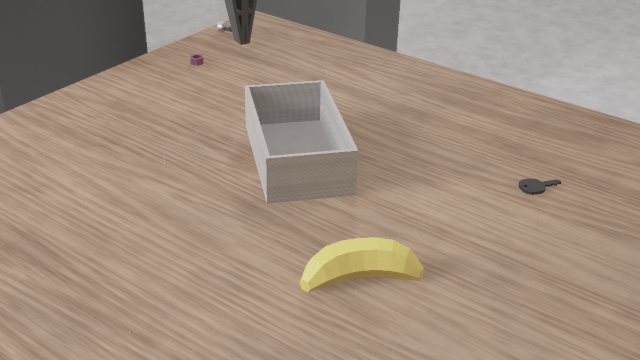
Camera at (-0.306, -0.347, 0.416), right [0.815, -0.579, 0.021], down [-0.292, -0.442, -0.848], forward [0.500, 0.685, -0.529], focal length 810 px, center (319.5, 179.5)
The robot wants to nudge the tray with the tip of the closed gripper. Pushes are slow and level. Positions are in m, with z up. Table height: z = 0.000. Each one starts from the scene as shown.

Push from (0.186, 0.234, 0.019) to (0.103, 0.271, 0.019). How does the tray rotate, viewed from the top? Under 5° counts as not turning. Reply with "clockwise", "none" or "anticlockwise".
anticlockwise

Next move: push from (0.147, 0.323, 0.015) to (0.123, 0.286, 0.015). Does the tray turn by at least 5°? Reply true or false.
false

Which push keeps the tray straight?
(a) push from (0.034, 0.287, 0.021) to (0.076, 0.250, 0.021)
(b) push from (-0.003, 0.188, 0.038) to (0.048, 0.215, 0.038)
(a)

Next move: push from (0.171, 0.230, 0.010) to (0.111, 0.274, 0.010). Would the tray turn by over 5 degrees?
Yes.

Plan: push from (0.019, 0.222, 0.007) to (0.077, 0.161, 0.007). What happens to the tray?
It slides, and turns counterclockwise by about 40° (seen from above).

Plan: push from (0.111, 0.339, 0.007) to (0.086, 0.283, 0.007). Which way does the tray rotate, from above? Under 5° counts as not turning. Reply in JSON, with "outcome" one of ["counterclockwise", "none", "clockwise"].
{"outcome": "counterclockwise"}

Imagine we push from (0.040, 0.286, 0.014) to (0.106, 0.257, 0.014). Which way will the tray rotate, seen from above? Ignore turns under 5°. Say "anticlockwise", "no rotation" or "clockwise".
clockwise

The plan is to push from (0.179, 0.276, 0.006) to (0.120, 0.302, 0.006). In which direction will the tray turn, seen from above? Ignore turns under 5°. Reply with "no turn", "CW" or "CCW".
CCW
